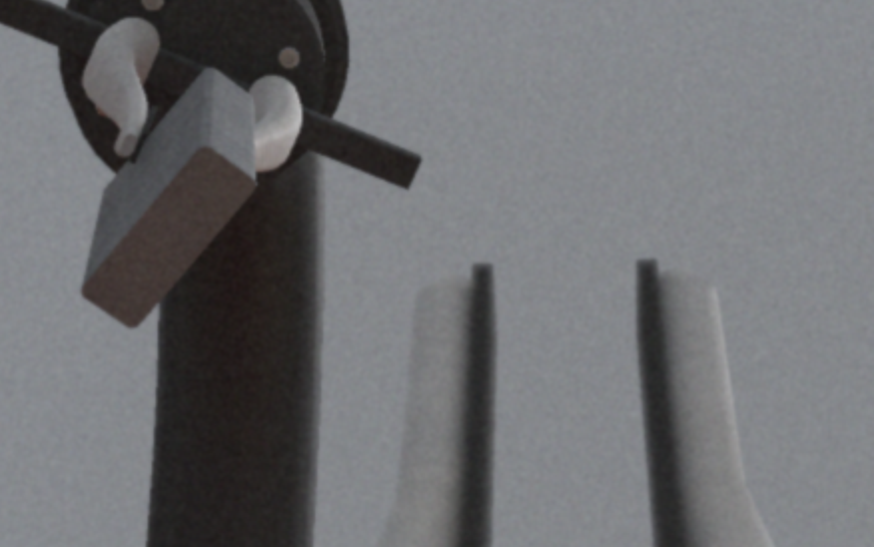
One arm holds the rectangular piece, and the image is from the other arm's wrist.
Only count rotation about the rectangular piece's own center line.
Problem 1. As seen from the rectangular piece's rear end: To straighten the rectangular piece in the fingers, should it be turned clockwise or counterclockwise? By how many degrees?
clockwise, 15.6°

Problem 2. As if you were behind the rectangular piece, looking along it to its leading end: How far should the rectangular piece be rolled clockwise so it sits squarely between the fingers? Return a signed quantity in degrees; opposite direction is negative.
15.6

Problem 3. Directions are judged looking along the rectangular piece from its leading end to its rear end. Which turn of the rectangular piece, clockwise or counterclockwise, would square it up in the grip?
counterclockwise

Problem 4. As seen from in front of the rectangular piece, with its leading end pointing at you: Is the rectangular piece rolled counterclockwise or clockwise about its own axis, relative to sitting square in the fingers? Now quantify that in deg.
clockwise, 15.6°

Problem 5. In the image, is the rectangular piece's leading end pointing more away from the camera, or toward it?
toward
